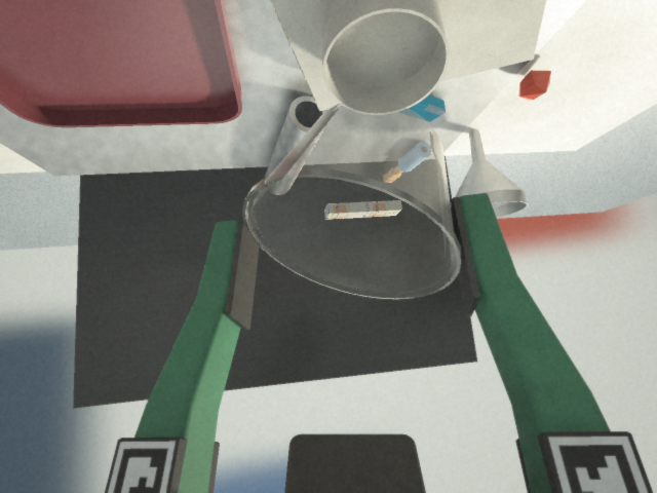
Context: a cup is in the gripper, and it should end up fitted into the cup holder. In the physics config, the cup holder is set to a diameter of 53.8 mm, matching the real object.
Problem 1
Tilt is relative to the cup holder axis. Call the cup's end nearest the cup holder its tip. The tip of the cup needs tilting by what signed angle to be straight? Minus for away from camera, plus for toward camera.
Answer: +9°
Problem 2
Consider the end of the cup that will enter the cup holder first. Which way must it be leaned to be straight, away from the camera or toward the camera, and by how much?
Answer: Toward the camera, 9°
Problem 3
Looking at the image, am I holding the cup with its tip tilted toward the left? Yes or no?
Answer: No
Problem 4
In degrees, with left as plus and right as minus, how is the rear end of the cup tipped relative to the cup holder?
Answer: +16°
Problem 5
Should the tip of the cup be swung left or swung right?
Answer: It should be swung left.
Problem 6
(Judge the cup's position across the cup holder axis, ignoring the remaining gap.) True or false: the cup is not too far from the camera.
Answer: True
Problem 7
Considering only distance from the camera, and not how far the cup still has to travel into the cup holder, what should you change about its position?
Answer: Move it farther from the camera
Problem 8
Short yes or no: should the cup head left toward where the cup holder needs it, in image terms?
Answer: No
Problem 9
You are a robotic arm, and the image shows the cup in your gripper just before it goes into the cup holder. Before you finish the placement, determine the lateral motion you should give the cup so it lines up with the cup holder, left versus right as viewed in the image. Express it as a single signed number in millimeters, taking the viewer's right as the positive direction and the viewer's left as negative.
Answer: +7.3 mm
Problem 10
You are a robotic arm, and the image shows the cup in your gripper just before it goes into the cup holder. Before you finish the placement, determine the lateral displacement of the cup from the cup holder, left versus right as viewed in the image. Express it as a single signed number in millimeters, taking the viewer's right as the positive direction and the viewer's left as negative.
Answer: -7.3 mm
